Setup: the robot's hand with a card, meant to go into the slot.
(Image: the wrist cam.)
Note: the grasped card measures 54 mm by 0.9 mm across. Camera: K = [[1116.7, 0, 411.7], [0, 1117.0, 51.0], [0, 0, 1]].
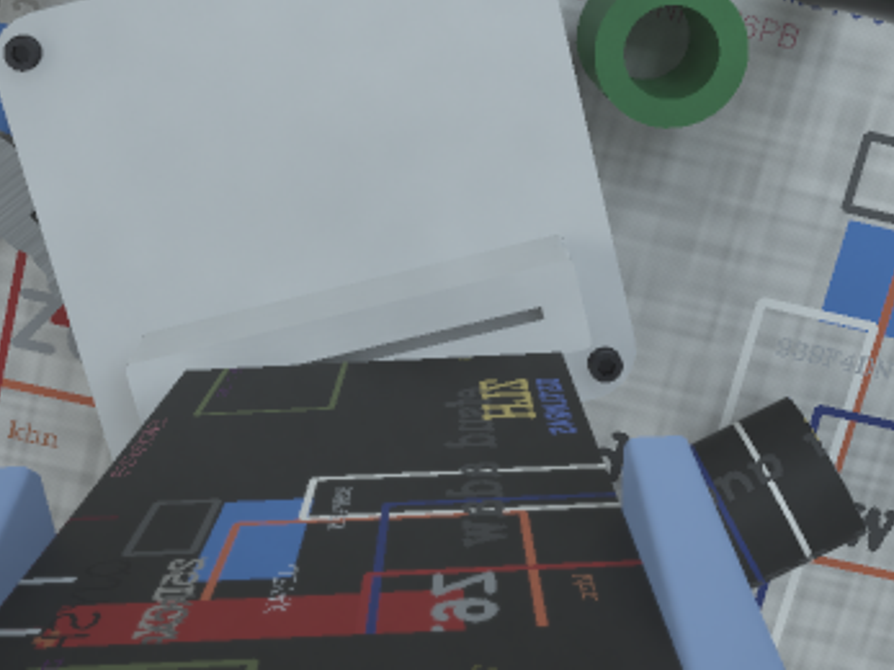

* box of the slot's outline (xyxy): [176, 307, 541, 405]
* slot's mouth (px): [358, 356]
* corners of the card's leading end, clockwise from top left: [195, 369], [551, 351], [552, 358], [195, 375]
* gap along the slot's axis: 2.8 mm
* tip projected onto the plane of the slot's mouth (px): [373, 355]
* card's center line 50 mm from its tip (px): [340, 510]
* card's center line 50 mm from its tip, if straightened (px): [361, 580]
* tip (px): [372, 363]
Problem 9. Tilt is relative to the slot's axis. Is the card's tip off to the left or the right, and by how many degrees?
The right, 3°
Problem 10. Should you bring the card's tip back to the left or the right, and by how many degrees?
The left, 3°
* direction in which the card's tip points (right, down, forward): [0.03, -0.01, 1.00]
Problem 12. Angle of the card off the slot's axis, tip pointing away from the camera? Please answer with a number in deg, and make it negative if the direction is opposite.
8
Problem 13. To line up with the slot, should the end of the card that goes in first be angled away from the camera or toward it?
toward
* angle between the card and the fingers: 24°
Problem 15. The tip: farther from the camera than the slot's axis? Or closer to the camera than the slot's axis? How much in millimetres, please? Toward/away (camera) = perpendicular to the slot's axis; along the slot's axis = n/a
closer, 0.3 mm
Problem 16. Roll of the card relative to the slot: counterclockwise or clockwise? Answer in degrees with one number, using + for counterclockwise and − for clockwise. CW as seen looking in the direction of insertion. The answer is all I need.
-10
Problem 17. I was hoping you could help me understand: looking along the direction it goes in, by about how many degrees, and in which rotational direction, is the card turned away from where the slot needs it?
10° clockwise
